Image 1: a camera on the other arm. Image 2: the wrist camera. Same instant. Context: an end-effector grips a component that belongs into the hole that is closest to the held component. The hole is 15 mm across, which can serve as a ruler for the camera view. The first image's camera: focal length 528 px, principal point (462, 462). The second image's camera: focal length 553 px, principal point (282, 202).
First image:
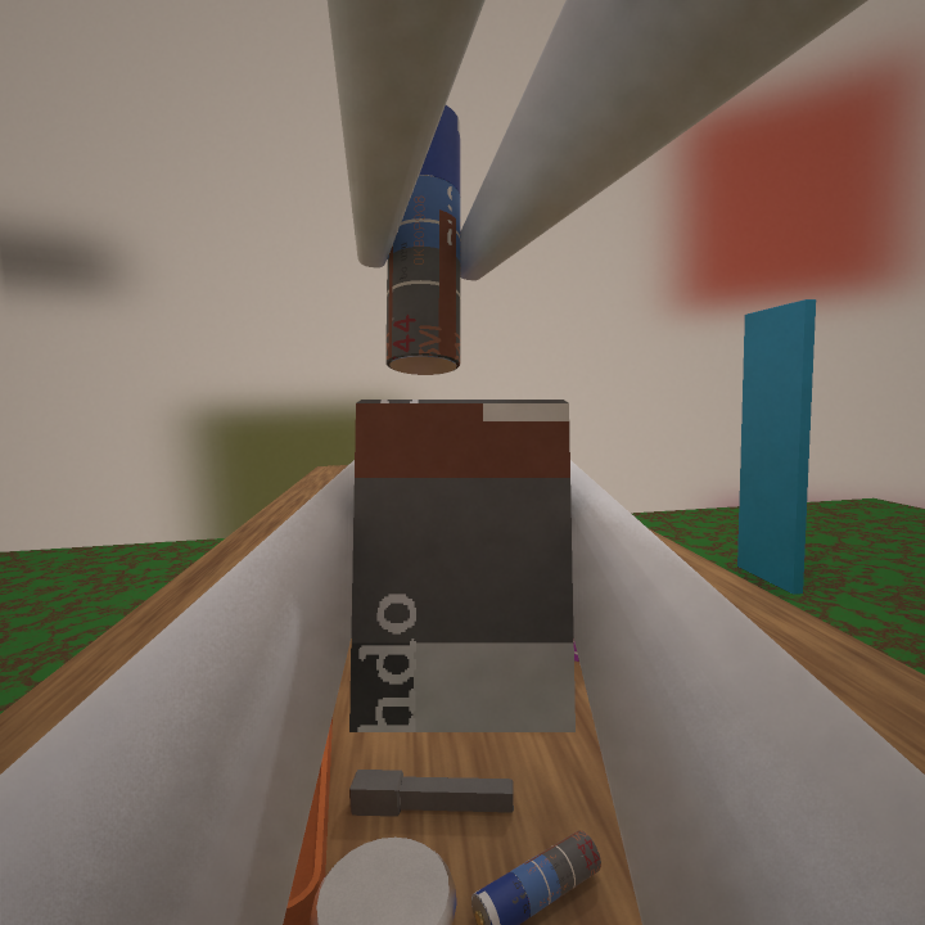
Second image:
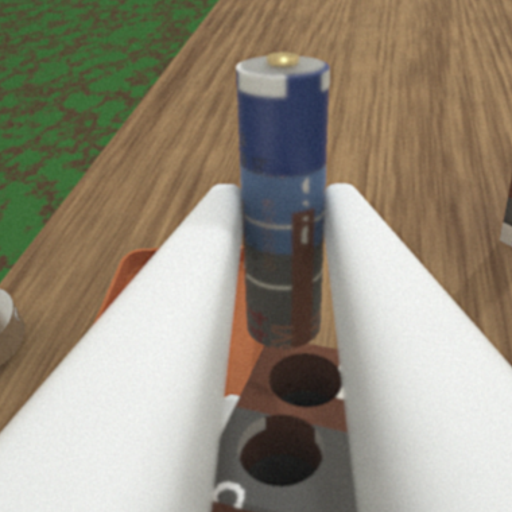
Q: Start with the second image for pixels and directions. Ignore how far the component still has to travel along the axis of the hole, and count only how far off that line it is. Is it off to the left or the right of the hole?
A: left
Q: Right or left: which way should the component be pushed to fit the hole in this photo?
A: It should be pushed to the right.
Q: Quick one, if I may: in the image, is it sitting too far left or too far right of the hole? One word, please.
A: left
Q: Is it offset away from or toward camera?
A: Away
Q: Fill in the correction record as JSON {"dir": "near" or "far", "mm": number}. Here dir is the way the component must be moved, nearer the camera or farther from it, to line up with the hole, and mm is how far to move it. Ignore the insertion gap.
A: {"dir": "near", "mm": 0.8}
